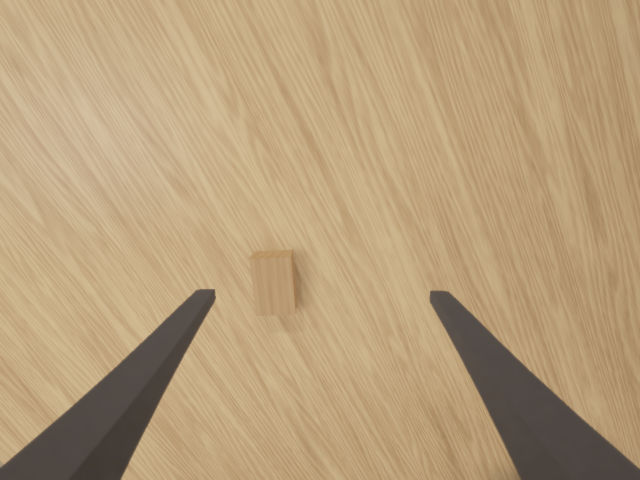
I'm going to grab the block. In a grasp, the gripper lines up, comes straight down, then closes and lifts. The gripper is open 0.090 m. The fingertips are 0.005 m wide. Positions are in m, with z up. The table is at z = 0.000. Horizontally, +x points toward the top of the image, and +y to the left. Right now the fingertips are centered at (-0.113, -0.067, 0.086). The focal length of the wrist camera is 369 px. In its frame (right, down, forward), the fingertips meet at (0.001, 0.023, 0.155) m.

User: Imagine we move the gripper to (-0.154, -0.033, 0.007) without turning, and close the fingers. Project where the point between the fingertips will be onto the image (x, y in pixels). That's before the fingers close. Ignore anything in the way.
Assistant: (271, 296)

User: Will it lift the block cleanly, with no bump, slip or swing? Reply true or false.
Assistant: true

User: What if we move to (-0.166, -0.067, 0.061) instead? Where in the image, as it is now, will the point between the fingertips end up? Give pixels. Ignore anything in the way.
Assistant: (322, 364)

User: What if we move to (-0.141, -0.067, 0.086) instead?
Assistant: (322, 351)

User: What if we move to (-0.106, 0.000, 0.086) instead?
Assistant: (162, 279)

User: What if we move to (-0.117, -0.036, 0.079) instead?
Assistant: (253, 296)

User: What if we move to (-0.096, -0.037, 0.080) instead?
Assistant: (252, 252)

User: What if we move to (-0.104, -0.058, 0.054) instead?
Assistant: (306, 248)

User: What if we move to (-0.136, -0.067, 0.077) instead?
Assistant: (322, 331)

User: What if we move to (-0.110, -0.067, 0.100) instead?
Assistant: (322, 304)
